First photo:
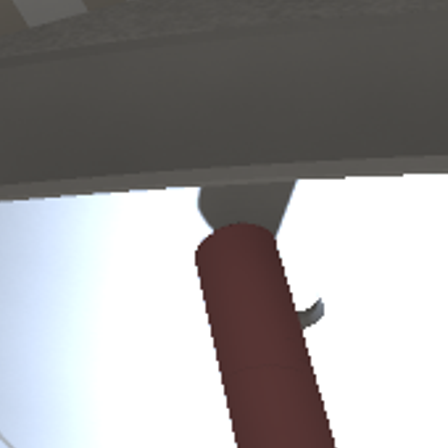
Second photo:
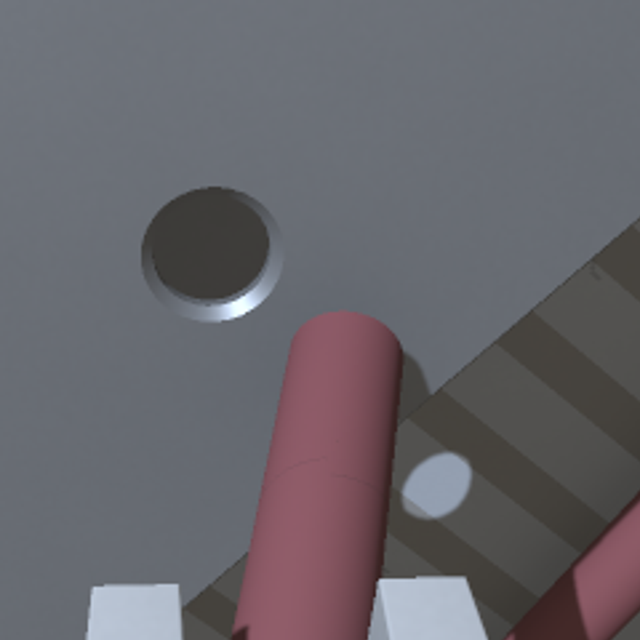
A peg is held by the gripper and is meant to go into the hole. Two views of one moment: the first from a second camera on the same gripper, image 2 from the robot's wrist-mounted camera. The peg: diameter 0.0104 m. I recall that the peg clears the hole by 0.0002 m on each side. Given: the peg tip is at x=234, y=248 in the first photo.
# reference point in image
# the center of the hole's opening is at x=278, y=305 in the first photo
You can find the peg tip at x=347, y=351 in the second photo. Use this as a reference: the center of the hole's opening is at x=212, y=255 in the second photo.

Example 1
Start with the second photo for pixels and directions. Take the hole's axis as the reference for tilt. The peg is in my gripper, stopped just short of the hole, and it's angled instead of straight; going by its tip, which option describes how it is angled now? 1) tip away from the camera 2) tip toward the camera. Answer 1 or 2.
2
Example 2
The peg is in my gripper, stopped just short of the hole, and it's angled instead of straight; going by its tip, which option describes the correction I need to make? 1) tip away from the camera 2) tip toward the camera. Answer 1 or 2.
1
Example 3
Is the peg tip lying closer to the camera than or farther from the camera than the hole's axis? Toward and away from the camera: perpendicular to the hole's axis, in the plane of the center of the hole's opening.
farther
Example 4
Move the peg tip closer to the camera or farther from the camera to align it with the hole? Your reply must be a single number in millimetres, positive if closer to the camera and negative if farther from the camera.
12.3
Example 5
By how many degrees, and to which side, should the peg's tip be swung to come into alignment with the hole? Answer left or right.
17 degrees, left
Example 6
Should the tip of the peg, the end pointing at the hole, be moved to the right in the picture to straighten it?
No
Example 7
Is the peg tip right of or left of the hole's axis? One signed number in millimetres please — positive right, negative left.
9.3
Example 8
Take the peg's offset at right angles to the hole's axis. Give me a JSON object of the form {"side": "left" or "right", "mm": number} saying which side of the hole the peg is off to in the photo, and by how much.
{"side": "right", "mm": 9.3}
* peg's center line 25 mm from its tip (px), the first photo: x=278, y=417
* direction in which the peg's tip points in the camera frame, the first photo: [-0.18, -0.80, 0.58]
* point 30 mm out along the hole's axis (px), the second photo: x=241, y=407
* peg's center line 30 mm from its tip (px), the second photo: x=310, y=593
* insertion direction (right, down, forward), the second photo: [-0.02, -0.44, 0.90]
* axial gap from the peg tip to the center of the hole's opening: 1.6 mm
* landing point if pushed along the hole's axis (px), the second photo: x=344, y=344
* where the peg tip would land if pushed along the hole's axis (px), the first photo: x=236, y=237
